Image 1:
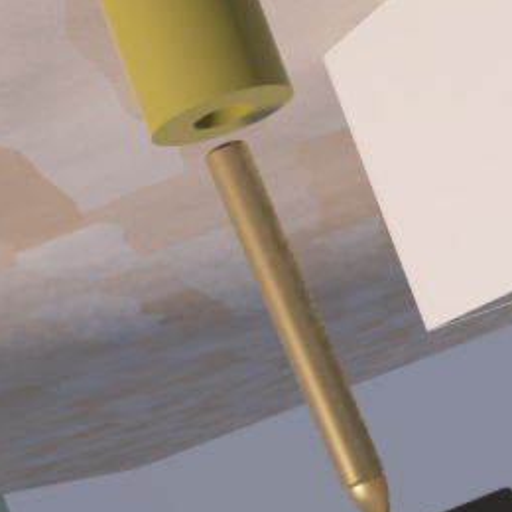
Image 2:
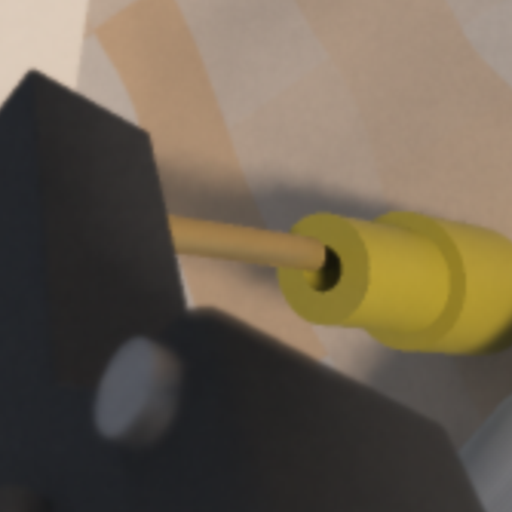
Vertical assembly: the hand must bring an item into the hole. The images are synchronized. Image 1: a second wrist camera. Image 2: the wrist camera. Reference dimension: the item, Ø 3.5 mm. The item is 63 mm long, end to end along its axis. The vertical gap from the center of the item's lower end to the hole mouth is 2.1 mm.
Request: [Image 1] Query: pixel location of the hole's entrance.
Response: (223, 116)
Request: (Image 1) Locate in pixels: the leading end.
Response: (224, 147)
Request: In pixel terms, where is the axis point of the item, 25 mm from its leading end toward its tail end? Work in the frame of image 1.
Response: (348, 442)
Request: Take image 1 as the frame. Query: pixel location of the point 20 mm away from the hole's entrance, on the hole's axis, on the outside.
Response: (314, 357)
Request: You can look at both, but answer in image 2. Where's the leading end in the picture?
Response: (313, 254)
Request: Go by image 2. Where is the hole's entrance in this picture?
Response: (322, 268)
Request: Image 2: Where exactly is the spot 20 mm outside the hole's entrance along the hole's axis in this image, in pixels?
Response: (205, 252)
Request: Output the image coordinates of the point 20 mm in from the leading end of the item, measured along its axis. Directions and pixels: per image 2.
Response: (188, 236)
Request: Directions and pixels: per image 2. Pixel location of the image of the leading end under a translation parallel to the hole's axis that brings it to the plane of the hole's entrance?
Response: (324, 256)
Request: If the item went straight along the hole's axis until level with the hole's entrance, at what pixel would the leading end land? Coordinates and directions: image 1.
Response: (215, 123)
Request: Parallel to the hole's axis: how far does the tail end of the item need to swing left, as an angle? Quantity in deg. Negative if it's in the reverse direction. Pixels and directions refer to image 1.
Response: 2
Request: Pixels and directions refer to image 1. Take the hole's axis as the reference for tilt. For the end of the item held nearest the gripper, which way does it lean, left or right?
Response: right
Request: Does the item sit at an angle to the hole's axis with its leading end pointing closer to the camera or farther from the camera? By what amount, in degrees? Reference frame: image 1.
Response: Closer, 1°
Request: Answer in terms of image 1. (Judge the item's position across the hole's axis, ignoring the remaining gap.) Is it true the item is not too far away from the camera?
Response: No
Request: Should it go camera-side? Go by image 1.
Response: Yes.
